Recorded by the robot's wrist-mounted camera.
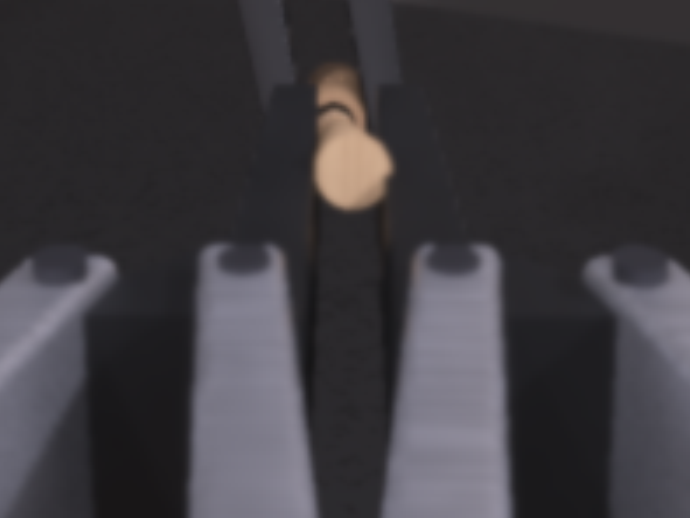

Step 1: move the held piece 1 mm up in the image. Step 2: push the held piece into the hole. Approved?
No. That move goes the wrong way. Tilt the held piece's back end 3 degrees left and 7 degrees down in the image, pivoting on its leading end. Move the held piece 1 mm down in the image. Then slide it straight in.
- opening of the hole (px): [333, 123]
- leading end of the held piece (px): [334, 129]
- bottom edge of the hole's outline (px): [333, 144]
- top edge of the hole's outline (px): [333, 103]
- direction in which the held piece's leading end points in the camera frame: [-0.02, 0.07, 1.00]
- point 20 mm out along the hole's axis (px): [331, 156]
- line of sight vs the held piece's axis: 5 degrees
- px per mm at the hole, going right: 7.0
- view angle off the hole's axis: 12 degrees
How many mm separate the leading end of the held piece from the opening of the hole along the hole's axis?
Hard to tell from nearly end-on: about 5 to 25 mm. A side view would help.
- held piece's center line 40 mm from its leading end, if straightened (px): [330, 209]
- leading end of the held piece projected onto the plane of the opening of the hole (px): [334, 114]
